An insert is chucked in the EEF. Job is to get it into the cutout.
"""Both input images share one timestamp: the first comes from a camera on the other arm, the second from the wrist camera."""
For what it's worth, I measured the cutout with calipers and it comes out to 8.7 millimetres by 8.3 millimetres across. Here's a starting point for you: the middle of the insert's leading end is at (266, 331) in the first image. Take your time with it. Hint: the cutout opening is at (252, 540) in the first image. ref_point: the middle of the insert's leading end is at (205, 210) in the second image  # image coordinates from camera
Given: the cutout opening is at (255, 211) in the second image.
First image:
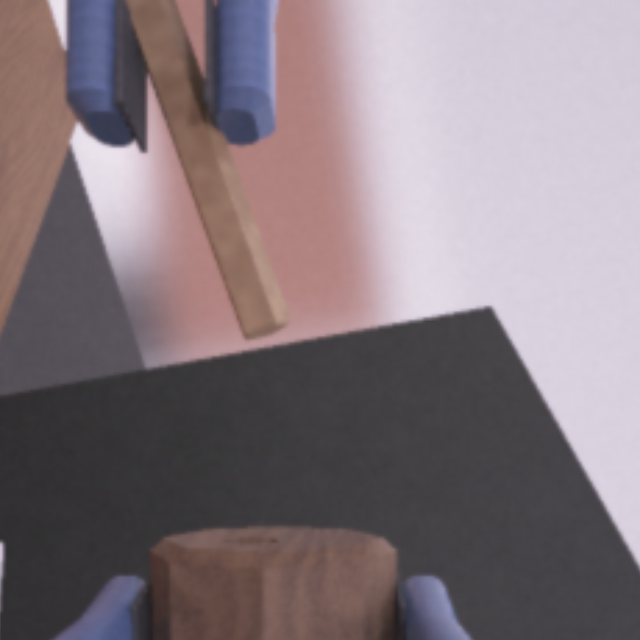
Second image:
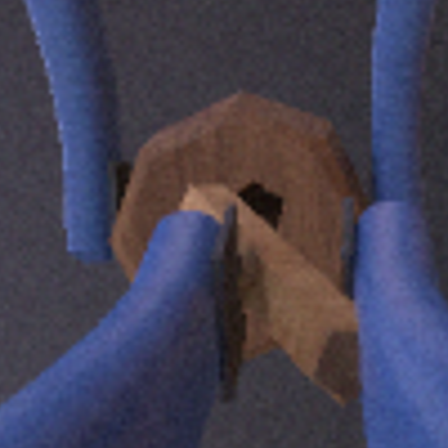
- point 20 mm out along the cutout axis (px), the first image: (251, 409)
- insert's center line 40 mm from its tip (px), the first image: (170, 66)
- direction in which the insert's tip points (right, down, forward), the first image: [0.34, 0.94, 0.01]
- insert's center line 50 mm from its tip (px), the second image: (327, 339)
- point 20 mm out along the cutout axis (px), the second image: (241, 243)
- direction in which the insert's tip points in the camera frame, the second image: [-0.32, -0.15, 0.93]
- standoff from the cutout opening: 30.8 mm
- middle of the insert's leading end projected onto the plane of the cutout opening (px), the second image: (232, 166)
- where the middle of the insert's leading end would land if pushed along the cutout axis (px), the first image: (267, 546)
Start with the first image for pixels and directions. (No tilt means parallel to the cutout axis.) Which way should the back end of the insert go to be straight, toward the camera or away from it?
Toward the camera, by 5°.
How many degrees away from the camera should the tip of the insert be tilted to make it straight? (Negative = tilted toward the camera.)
5°
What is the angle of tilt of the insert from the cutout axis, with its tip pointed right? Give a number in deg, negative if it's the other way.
20
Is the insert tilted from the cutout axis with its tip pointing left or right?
right
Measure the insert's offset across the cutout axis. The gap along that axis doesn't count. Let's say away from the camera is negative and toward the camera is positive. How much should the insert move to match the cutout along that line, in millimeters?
-7.2 mm
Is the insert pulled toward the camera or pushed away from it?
pulled
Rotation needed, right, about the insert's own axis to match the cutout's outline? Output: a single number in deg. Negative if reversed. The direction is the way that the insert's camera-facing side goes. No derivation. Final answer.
-26
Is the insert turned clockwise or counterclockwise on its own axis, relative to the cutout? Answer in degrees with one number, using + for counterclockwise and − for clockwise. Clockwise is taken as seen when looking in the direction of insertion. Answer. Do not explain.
26
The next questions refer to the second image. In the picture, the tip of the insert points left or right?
left
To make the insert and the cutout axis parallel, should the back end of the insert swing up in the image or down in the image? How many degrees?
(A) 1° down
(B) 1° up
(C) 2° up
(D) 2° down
C
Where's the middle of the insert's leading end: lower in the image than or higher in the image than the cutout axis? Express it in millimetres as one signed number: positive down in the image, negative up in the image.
-6.8
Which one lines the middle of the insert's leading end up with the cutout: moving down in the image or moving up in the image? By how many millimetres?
down, 6.8 mm
